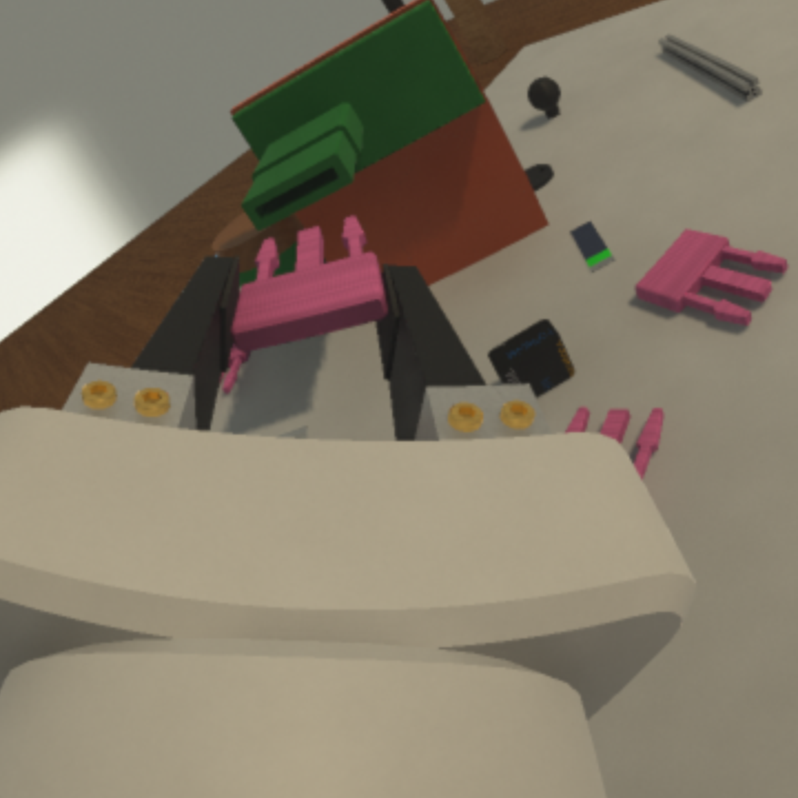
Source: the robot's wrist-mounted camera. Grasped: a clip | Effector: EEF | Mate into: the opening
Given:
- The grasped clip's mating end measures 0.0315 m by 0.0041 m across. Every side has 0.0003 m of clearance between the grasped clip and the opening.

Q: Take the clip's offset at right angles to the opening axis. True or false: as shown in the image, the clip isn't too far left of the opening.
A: True
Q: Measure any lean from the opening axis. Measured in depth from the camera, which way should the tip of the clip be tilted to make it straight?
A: Toward the camera
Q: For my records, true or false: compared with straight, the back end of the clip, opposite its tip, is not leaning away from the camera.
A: True
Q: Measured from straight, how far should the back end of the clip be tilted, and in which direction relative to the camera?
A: 3°, away from the camera
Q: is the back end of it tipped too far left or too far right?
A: right
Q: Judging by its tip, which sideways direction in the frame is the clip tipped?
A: Left
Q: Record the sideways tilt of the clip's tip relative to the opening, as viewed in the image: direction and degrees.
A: Left, 5°
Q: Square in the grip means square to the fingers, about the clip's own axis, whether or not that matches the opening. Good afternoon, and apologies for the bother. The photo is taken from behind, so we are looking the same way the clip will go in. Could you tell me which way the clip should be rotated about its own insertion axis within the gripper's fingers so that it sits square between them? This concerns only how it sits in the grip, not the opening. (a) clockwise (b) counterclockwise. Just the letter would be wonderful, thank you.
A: a
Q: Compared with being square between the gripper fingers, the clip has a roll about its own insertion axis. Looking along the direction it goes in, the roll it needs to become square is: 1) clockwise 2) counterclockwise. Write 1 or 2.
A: 1
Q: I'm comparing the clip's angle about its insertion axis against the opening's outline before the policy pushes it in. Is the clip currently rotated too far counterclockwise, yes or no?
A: No.
